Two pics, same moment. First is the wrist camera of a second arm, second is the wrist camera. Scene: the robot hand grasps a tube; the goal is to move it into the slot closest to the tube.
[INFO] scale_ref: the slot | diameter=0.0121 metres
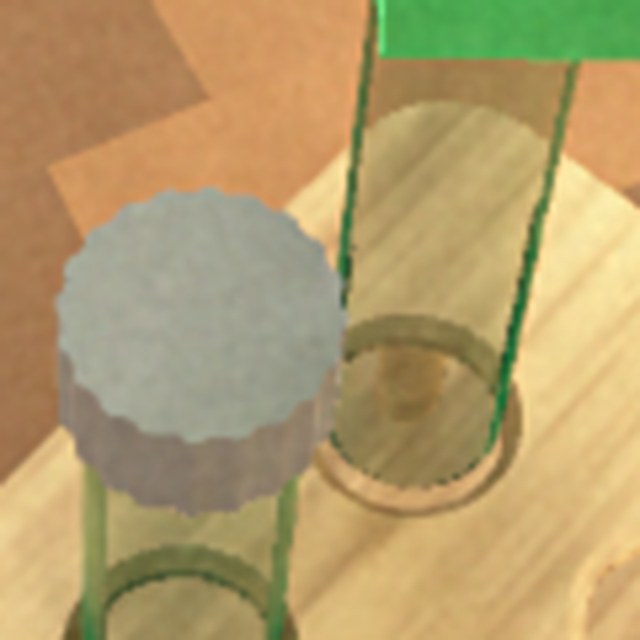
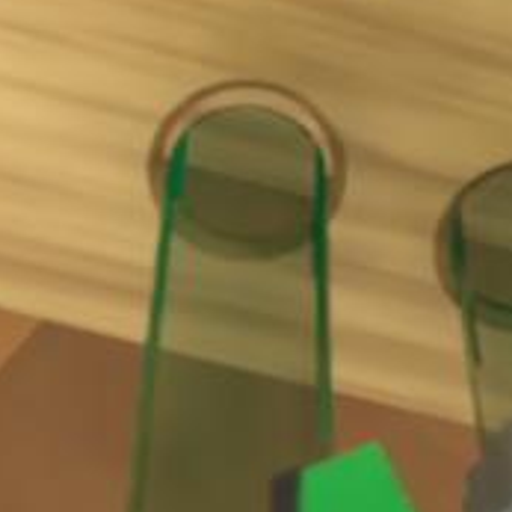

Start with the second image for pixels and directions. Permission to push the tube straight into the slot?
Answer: Yes. It's lined up and straight, so push it straight in.
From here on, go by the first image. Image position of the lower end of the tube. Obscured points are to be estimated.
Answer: (410, 412)
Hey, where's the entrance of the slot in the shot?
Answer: (409, 413)
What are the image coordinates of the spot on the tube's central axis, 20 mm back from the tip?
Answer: (438, 244)
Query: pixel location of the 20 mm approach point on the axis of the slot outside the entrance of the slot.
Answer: (437, 248)
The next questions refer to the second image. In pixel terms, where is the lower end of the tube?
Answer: (246, 174)
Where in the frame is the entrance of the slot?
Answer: (247, 173)
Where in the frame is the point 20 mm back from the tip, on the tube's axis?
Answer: (240, 310)
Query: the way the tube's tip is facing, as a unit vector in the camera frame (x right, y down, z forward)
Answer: [0.00, -0.57, 0.82]
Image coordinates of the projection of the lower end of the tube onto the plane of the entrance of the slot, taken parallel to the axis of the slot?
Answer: (246, 173)
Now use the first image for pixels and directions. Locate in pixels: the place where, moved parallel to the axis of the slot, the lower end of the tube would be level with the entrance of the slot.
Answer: (410, 413)
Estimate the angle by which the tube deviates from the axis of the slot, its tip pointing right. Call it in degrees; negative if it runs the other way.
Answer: 0
